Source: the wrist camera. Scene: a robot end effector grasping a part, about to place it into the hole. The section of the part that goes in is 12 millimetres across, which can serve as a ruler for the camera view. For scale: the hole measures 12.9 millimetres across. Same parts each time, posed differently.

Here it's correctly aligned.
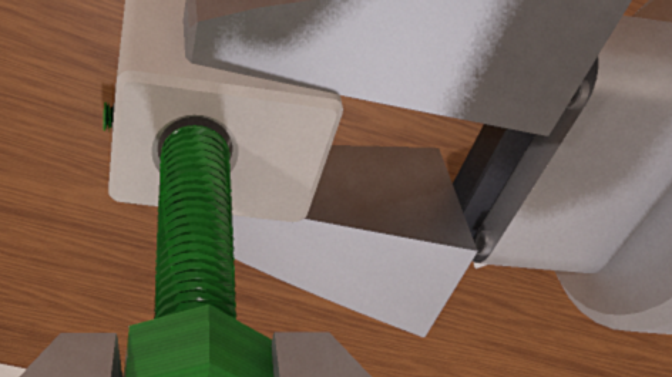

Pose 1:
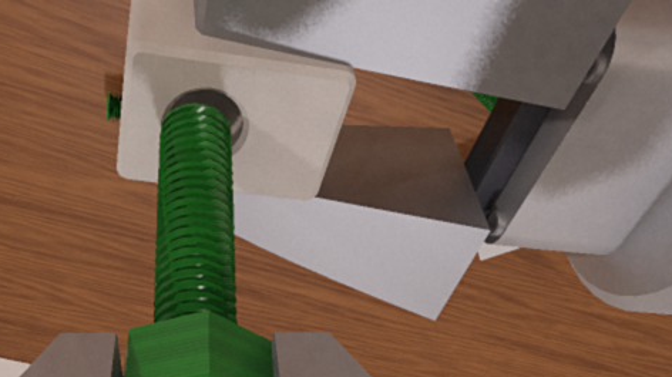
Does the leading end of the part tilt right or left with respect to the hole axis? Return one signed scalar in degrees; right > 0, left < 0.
0
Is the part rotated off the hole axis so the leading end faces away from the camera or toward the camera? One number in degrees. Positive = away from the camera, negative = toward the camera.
-6
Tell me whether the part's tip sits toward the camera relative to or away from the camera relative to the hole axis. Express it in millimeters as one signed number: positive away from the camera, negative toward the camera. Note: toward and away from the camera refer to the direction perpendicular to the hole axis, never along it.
-0.8
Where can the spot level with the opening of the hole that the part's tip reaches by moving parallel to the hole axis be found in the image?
(195,123)

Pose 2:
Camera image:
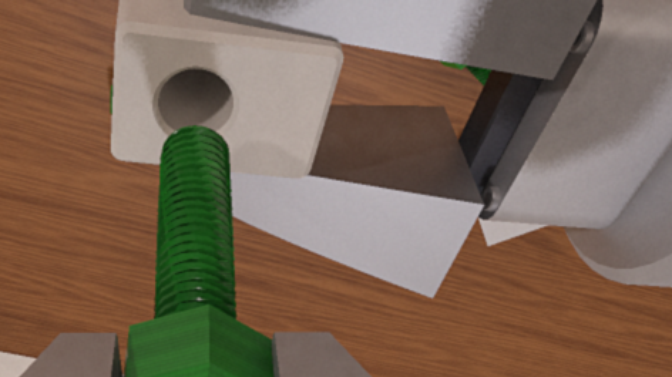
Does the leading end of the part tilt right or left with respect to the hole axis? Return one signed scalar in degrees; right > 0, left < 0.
0
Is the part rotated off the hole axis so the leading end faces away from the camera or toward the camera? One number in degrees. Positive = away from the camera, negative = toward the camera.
0
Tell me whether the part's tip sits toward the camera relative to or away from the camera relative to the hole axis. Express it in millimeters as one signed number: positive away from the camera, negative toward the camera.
4.8
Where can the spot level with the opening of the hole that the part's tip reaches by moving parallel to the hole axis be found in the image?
(194,131)

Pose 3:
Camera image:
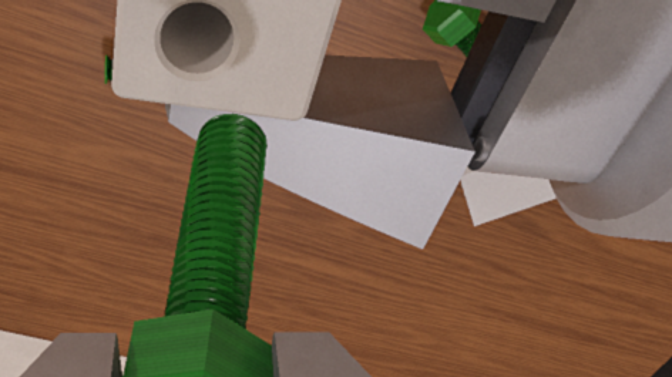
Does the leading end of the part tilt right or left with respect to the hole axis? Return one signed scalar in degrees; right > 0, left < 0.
7
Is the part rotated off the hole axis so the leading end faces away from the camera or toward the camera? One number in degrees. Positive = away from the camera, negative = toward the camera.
-3
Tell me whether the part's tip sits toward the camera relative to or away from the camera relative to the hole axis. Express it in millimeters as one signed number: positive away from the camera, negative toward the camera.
7.6
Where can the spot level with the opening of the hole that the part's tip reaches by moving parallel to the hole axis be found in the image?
(229,81)
